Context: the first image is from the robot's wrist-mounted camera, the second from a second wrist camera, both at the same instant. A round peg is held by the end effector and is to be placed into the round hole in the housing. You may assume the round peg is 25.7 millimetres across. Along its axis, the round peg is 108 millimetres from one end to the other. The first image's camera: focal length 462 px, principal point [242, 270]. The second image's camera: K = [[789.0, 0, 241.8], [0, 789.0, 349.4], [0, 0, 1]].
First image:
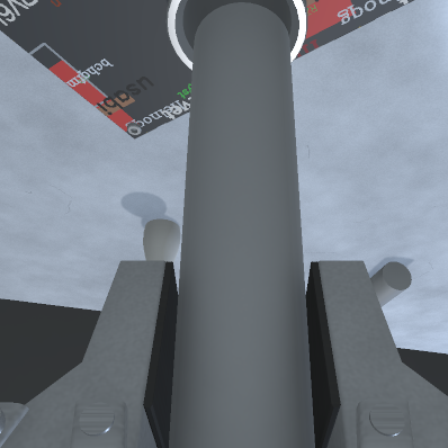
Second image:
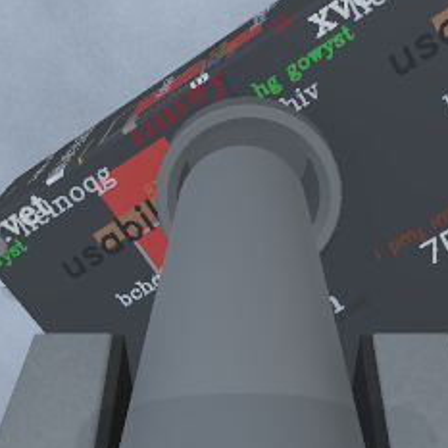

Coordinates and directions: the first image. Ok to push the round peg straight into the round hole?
Yes. It's lined up and straight, so guide it straight in.
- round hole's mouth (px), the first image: [237, 31]
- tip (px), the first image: [242, 47]
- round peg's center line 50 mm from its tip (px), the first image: [242, 204]
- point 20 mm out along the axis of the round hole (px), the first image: [236, 84]
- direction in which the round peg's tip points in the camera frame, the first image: [0.00, -0.91, 0.42]
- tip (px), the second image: [242, 209]
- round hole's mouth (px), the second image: [248, 200]
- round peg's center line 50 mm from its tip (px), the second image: [242, 317]
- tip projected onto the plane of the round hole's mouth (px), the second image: [242, 200]
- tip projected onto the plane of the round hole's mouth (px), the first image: [242, 31]
